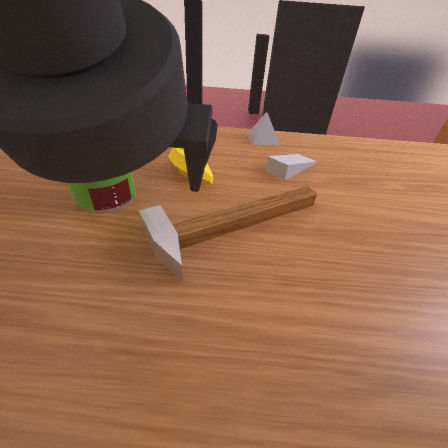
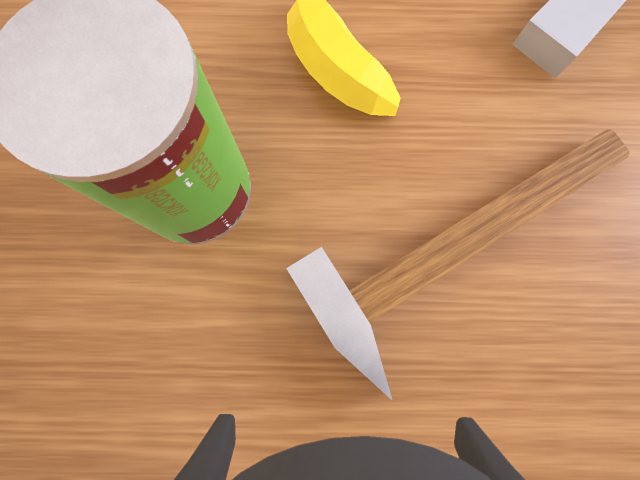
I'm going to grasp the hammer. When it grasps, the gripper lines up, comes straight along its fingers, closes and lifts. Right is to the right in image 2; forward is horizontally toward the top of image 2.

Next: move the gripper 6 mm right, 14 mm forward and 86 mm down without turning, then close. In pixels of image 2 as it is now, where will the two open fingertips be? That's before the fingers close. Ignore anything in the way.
(277, 361) and (416, 363)

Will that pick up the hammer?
Yes.

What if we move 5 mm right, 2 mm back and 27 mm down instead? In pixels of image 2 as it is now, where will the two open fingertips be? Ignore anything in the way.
(260, 416) and (445, 419)

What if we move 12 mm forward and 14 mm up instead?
(228, 397) and (466, 400)

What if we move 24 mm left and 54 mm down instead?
(204, 399) and (365, 402)

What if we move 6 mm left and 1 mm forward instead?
(217, 426) and (437, 430)

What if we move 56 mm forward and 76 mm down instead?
(265, 279) and (404, 281)

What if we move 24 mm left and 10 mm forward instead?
(165, 397) and (383, 400)

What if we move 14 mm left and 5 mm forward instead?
(193, 414) and (412, 417)
